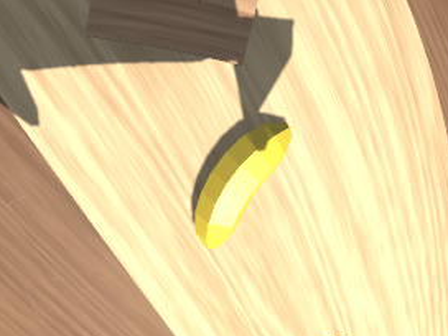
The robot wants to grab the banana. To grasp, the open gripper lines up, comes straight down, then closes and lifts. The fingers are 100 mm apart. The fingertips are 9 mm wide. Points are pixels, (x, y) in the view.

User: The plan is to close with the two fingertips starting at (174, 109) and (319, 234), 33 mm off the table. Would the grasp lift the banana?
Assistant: No.
